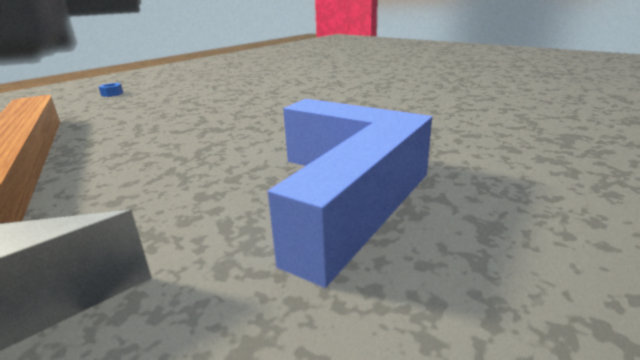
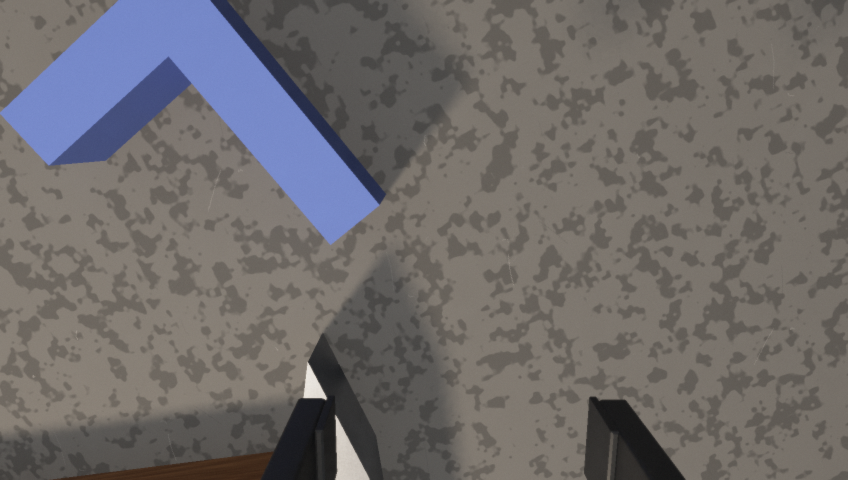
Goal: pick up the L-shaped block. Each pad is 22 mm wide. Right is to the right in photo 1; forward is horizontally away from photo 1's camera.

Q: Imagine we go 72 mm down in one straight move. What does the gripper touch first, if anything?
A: Nothing
